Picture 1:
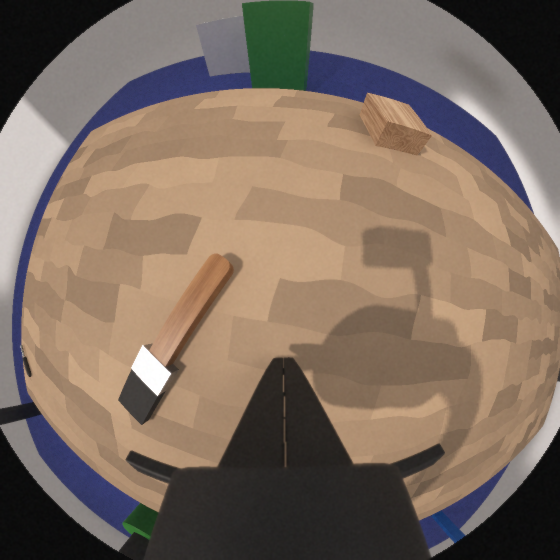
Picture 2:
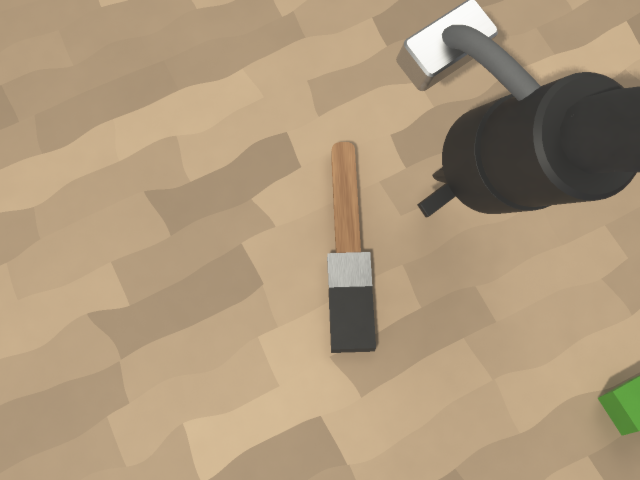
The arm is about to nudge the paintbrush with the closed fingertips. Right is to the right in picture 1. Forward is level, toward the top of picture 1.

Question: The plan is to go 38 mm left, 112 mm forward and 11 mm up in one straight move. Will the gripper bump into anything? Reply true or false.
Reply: false
